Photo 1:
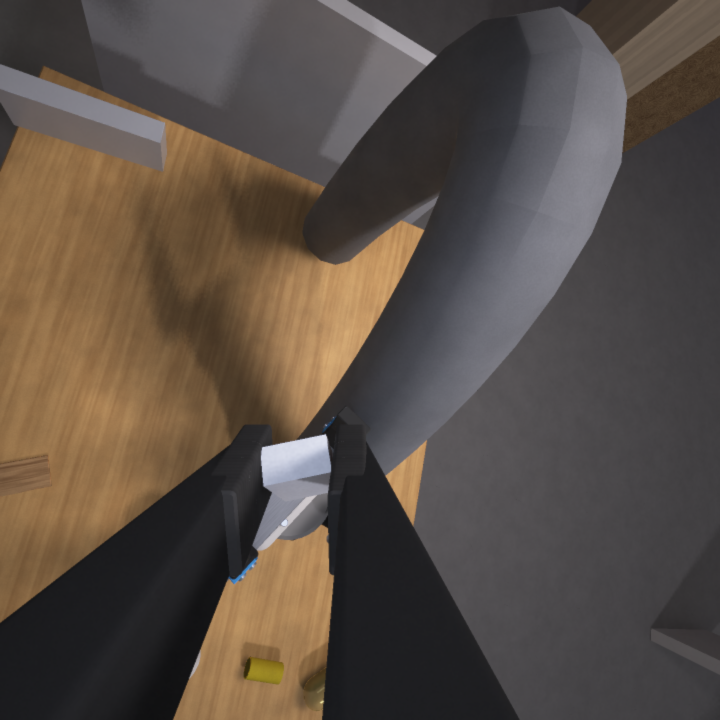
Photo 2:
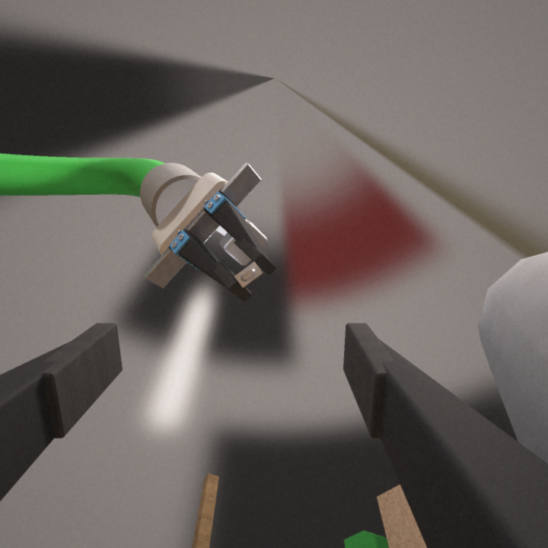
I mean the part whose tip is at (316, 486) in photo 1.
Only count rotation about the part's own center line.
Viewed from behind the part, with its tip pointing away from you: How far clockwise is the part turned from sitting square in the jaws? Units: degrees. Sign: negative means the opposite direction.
-11.2

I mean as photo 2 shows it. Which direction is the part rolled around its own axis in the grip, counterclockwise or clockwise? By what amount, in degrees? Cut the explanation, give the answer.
clockwise, 11.2°
